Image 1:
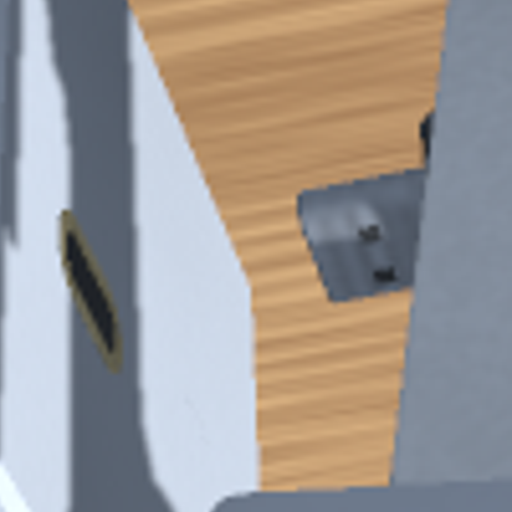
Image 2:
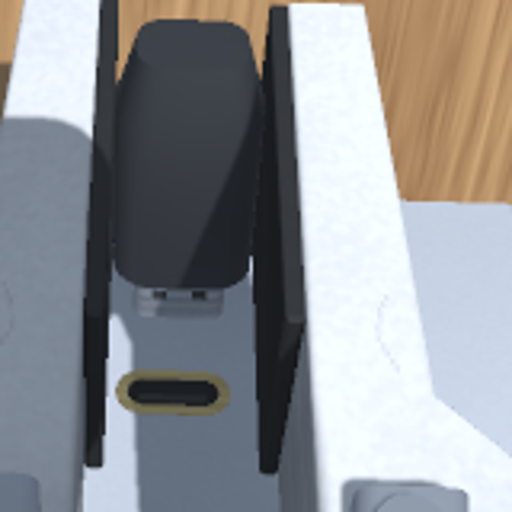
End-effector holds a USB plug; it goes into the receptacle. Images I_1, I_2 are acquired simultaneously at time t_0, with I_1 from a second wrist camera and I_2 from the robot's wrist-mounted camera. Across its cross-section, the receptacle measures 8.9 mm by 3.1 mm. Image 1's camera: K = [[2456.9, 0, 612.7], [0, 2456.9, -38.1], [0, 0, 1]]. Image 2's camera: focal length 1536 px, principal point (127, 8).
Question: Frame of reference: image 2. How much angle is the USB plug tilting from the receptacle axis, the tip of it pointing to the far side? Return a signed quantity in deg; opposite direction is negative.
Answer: 0.0

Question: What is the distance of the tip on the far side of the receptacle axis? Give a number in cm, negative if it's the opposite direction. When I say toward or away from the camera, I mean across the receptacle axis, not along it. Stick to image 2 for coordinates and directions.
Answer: -0.01
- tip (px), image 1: (313, 249)
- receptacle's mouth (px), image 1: (91, 292)
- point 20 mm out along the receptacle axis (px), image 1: (462, 218)
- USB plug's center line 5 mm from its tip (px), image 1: (407, 230)
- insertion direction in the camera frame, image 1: [-0.98, 0.20, 0.01]
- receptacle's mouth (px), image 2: (172, 392)
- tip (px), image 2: (177, 309)
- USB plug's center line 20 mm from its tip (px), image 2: (187, 149)
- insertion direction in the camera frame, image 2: [-0.02, 0.80, 0.61]
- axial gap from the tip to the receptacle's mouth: 1.20 cm
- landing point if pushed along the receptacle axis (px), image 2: (173, 392)
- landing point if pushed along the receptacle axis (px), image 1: (91, 293)
